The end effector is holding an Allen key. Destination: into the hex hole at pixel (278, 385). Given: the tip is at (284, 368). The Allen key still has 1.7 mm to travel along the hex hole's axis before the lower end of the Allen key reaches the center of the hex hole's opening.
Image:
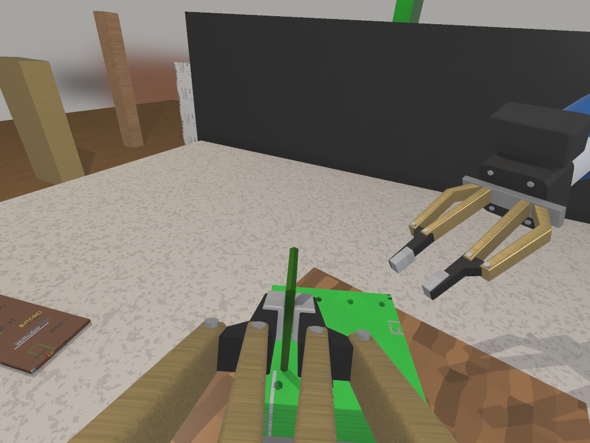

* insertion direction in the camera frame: [-0.08, 0.86, 0.51]
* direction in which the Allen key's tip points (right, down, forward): [-0.07, 0.79, 0.60]
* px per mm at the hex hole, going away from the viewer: 1.8
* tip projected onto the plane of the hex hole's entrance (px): (283, 370)
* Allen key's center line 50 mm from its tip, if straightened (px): (289, 304)
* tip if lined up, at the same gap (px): (278, 383)
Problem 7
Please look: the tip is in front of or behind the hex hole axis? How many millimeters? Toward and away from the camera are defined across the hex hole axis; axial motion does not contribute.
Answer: behind, 9 mm
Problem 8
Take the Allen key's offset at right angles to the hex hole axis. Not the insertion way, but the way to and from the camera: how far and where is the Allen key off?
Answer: 9 mm too far from the camera
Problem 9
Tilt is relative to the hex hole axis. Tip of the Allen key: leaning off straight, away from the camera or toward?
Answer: Away
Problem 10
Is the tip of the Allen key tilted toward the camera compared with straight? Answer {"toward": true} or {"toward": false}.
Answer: {"toward": false}
